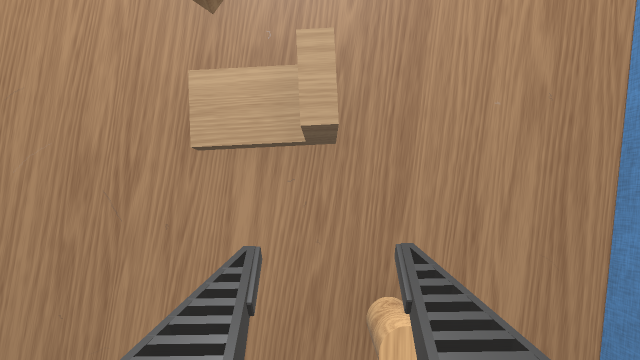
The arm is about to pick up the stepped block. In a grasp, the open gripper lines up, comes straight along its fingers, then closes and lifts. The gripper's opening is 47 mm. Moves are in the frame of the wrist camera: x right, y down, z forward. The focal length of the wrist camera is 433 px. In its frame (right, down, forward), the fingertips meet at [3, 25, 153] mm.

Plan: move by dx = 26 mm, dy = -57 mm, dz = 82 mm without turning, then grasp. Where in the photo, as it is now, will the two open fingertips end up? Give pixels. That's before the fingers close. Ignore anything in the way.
[330, 122] and [417, 120]

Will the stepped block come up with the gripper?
No

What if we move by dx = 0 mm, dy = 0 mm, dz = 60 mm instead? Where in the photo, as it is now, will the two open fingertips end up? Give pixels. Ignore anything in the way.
[278, 232] and [373, 230]

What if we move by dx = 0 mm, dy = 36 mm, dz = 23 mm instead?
[269, 330] and [384, 328]

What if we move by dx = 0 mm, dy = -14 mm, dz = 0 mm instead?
[261, 211] and [394, 208]

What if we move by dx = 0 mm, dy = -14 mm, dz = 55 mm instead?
[276, 203] and [375, 201]
